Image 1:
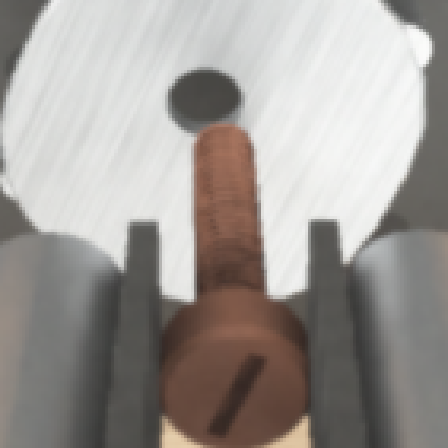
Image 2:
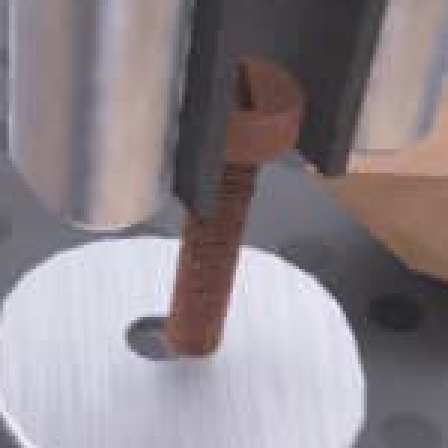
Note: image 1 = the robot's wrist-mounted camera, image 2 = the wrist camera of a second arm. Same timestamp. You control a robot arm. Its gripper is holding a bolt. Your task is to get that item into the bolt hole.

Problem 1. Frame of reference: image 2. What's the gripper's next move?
Shift the bolt 3.4 mm to the left and 2.1 mm away from the viewer. Then slide it straight in.
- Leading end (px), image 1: (223, 148)
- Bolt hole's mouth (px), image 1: (205, 102)
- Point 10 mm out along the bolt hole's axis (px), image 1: (203, 167)
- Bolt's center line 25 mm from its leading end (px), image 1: (233, 346)
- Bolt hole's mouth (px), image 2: (159, 337)
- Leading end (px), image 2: (192, 341)
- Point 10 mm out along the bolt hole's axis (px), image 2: (169, 264)
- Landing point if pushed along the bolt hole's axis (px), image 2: (190, 355)
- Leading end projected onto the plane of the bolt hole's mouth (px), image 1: (223, 136)
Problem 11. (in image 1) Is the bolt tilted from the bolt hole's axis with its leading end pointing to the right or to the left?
Left
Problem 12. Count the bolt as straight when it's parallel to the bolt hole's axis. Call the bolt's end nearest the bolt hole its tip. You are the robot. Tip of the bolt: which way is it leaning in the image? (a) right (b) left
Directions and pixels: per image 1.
b
